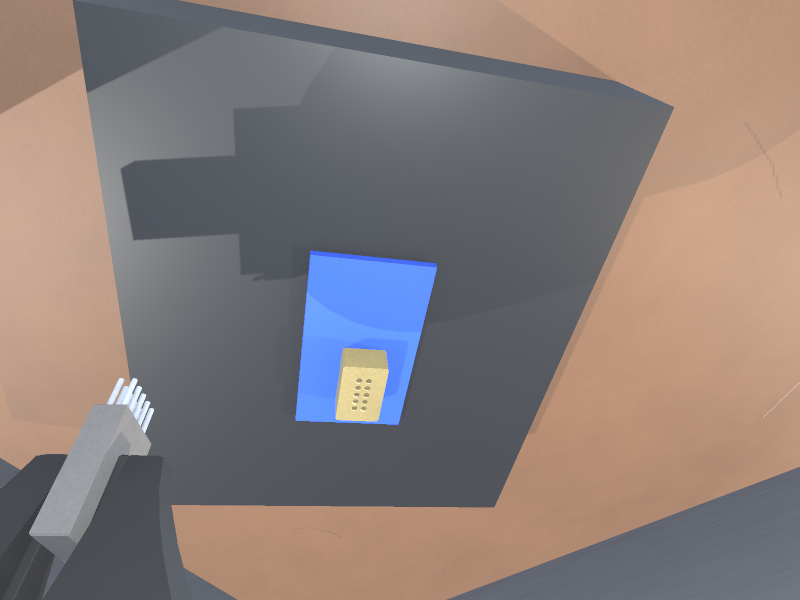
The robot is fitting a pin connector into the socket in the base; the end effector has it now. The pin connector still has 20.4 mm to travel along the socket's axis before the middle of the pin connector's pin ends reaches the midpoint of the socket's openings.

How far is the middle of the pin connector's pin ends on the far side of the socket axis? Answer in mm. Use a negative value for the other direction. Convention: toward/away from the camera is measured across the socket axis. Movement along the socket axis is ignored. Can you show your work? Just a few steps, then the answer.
Tip at (137, 394), socket at (361, 395)
Gap along the axis ≈ 20.4 mm
Pushed straight in, it lands at (164, 332)
Its miss has a component of 39.9 px to the near side
Scale that way ≈ 3.03 px/mm
Offset = 39.9 / 3.03 = 13.2 mm
Final answer: -13.2
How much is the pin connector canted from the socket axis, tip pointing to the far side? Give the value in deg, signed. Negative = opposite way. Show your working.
Tip at (137, 394)
20 mm back along its center line: (94, 492)
If it were straight, that would be at (99, 479)
The difference has a component of 15.2 px to the far side
At about 3.72 px/mm, that's 15.2 / 3.72 = 4.1 mm
Its back end leans asin(4.1 / 20) = 12° that way, so its tip points to the near side
Final answer: -12
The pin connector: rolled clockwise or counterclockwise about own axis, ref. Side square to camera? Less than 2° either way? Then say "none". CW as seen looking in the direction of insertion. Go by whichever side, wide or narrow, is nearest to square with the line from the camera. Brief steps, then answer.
Across its tip, its midline runs from (128, 394) to (146, 395)
Square to the camera, that would run from (128, 392) to (146, 397)
So it's rolled about 30° counterclockwise
Final answer: counterclockwise
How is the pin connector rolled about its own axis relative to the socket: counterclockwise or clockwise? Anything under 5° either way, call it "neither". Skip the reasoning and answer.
counterclockwise
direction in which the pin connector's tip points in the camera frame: [0.00, -0.71, 0.71]
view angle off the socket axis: 45°
